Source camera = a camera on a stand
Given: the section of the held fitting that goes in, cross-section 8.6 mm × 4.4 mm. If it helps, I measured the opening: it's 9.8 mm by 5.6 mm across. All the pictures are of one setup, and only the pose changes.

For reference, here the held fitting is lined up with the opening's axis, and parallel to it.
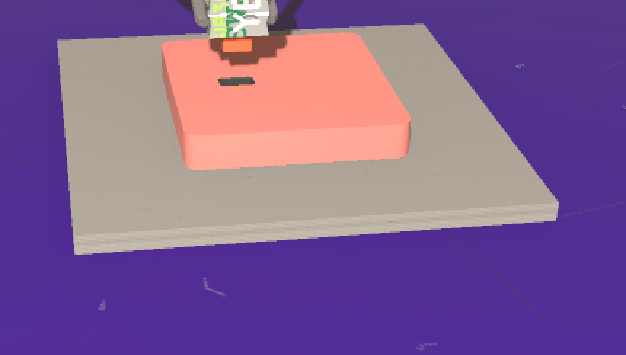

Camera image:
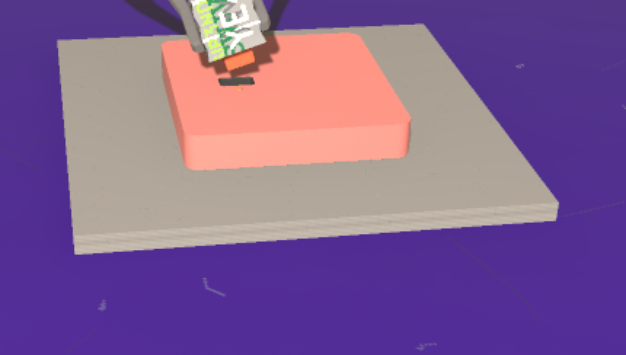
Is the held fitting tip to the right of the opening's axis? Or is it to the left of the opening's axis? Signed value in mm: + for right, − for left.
1

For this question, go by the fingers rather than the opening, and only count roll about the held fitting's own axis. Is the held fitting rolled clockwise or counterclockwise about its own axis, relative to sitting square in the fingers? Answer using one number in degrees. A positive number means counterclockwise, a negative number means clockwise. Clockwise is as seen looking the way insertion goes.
2

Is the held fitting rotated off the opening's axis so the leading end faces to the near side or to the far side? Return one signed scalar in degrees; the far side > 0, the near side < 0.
2

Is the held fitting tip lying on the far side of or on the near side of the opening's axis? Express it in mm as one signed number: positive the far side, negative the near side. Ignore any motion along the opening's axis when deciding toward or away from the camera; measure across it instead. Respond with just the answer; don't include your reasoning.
-2
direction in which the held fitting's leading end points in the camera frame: [0.27, 0.77, 0.58]

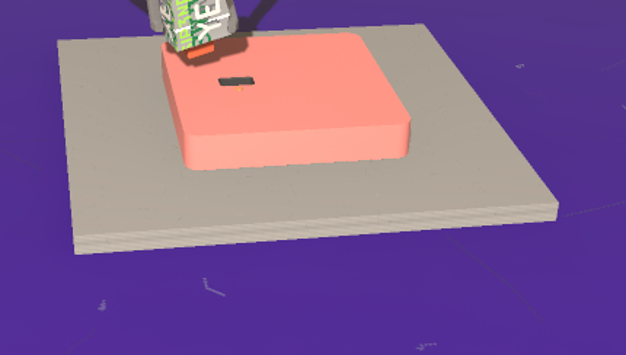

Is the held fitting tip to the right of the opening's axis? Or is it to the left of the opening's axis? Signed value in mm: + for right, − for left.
-11

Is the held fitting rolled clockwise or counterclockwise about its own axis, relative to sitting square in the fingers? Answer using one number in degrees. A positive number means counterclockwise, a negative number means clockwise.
19

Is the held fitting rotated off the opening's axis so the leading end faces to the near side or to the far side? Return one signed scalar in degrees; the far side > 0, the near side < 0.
11

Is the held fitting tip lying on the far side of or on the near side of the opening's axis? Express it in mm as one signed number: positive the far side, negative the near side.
5
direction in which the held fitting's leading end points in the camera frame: [0.05, 0.69, 0.72]

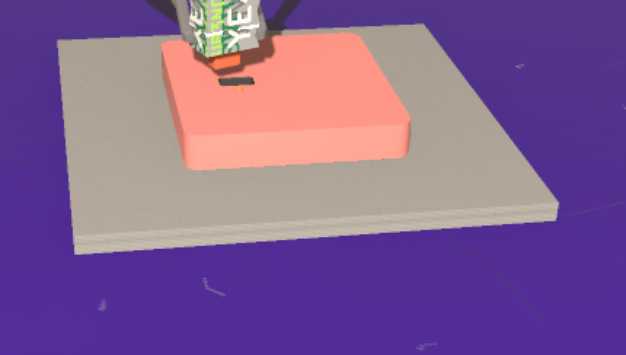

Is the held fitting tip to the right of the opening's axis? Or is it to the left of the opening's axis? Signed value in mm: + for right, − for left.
-4

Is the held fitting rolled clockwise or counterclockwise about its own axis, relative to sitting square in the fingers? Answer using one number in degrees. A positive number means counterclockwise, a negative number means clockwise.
22

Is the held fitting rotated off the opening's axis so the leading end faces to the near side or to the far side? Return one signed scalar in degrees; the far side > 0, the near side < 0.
1

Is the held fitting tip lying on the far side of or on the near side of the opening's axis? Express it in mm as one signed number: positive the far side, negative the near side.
-1
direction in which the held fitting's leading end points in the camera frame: [-0.04, 0.81, 0.58]

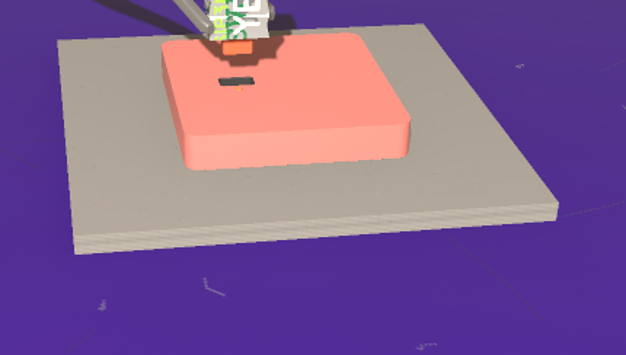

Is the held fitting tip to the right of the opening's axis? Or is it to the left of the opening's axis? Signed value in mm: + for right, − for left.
0

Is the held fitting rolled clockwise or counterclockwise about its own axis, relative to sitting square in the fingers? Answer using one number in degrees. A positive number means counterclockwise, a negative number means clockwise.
-24

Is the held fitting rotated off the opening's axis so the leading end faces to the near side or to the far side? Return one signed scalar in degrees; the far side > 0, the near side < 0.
0

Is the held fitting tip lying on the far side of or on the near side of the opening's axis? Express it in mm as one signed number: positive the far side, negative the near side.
0
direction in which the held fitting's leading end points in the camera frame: [-0.01, 0.82, 0.57]

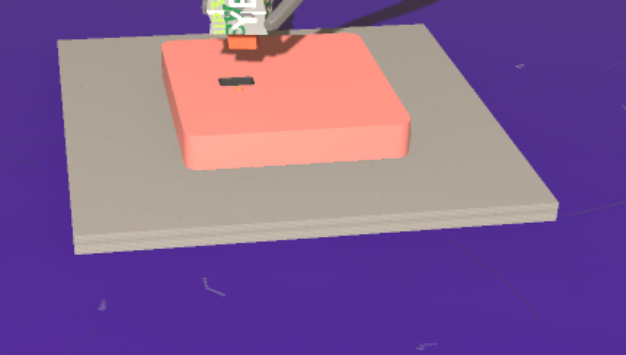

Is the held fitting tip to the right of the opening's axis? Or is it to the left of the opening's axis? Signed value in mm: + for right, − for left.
2

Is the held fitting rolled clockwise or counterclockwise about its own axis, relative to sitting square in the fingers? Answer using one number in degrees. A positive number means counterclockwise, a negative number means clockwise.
17

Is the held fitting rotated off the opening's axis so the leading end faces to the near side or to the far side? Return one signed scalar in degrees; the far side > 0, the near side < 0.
1

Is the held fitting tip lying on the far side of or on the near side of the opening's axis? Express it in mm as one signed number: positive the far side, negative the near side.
4
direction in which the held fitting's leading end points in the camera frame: [0.07, 0.81, 0.58]

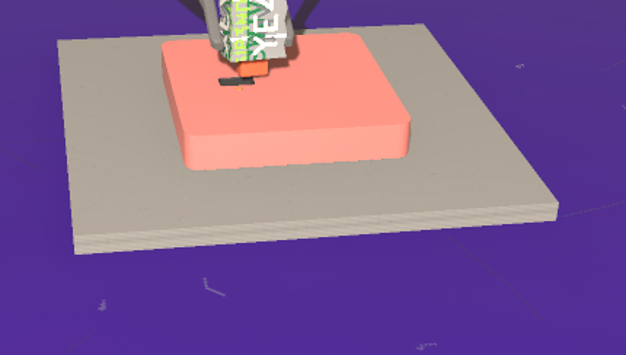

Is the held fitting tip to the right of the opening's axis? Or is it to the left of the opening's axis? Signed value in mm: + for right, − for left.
5

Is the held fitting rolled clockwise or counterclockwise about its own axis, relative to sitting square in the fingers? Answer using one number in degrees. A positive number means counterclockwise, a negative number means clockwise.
12

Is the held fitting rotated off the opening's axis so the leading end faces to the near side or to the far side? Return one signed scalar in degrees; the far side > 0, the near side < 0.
-5

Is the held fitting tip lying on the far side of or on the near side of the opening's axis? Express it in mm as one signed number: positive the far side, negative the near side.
2
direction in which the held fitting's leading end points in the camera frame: [-0.03, 0.87, 0.49]

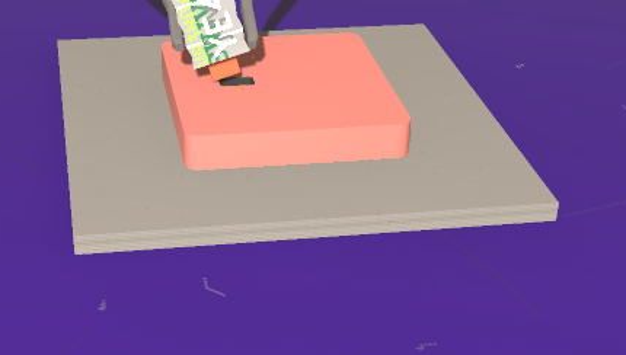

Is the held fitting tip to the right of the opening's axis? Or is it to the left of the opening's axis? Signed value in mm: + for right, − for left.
-3

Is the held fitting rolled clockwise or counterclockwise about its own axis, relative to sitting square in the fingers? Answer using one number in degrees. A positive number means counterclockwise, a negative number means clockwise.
-2

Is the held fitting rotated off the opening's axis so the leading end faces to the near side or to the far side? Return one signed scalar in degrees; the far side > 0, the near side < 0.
-10

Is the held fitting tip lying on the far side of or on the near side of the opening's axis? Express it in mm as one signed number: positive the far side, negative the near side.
0
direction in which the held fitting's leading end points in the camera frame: [0.29, 0.86, 0.42]
